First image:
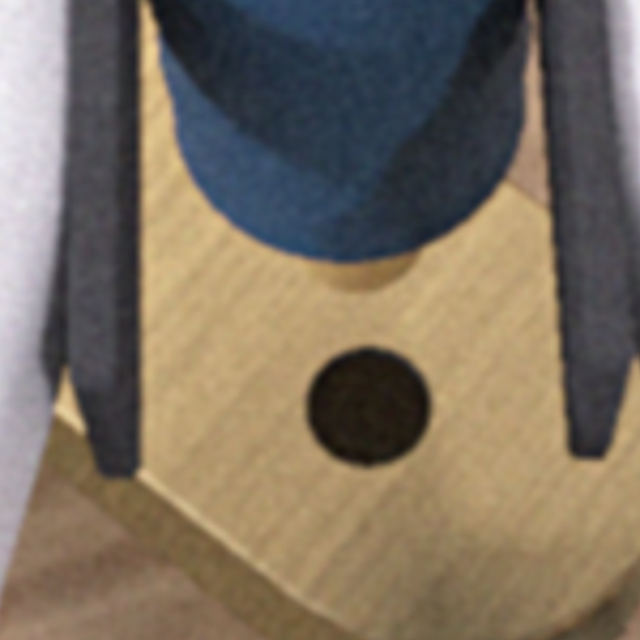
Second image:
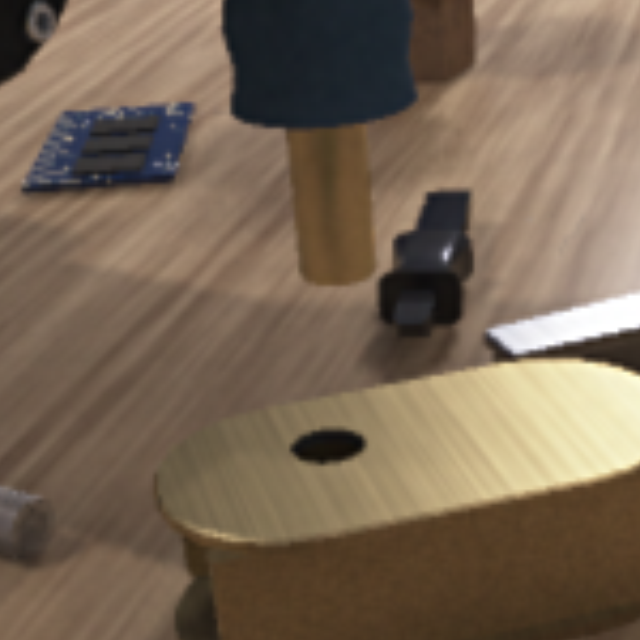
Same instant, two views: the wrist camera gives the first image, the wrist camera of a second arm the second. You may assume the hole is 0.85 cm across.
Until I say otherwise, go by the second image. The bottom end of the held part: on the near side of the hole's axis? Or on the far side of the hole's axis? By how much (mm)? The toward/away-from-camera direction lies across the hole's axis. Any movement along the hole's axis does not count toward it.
1.9 mm to the near side
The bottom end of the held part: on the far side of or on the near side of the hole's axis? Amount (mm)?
1.9 mm to the near side
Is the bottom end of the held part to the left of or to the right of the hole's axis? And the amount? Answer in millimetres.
2.9 mm right
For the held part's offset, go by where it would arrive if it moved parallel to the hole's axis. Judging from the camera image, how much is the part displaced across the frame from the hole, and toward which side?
2.9 mm toward the right
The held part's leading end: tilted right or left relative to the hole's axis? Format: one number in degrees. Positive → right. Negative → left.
0
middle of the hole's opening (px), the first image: (368, 406)
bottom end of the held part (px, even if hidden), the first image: (358, 231)
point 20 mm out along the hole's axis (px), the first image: (364, 294)
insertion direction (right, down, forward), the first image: [-0.01, 0.44, 0.90]
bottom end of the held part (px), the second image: (338, 272)
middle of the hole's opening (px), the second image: (328, 446)
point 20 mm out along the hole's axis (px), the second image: (311, 279)
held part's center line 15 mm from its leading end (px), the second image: (326, 132)
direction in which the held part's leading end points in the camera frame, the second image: [0.07, 0.88, 0.47]
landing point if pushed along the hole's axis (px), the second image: (354, 451)
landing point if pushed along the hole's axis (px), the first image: (363, 356)
